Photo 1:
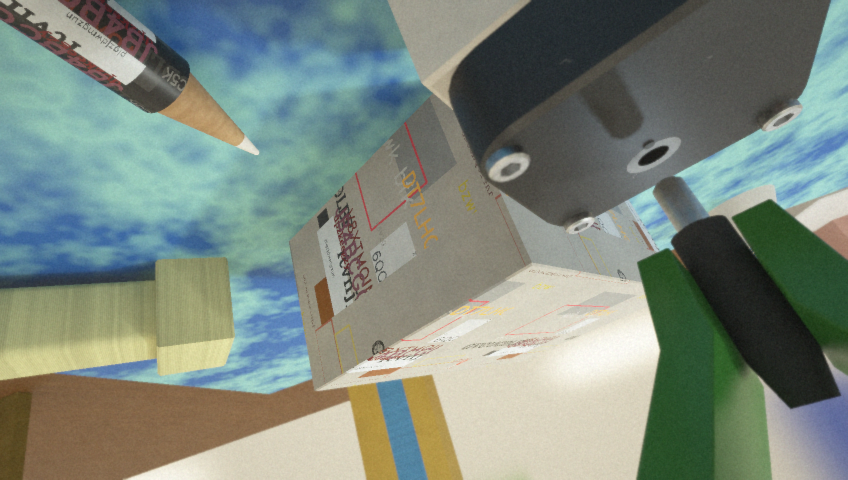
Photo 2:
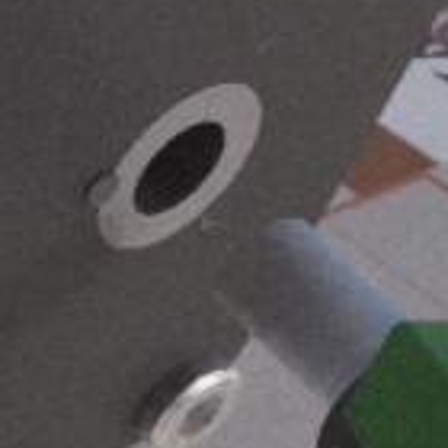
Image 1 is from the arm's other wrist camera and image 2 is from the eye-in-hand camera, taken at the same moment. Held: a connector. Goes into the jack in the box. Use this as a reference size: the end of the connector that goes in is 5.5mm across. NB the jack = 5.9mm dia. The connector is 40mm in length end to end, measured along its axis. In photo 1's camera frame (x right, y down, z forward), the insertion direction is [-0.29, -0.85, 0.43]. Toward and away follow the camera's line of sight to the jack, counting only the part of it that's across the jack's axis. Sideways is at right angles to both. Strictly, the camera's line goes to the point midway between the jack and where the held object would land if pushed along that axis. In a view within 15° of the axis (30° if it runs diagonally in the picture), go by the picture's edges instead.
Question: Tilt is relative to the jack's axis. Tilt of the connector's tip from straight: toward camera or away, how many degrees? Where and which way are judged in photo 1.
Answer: Away, 7°
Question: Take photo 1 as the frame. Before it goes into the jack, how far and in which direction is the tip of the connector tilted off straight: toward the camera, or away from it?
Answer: 7° away from the camera
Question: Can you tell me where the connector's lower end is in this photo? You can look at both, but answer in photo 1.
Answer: [665, 183]
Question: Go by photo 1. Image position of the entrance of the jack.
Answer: [653, 155]
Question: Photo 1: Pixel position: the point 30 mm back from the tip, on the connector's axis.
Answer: [769, 335]
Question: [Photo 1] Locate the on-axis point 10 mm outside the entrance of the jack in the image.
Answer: [681, 197]
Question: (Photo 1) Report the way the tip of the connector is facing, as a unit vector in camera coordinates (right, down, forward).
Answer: [-0.21, -0.82, 0.53]
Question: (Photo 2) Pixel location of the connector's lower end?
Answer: [250, 253]
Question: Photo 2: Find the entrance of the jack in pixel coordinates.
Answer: [178, 168]
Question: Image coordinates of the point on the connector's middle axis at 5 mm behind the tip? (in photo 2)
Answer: [318, 314]
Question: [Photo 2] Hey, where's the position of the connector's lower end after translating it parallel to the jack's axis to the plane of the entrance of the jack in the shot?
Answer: [162, 185]
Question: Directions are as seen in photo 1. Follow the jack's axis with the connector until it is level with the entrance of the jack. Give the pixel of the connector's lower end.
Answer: [647, 157]
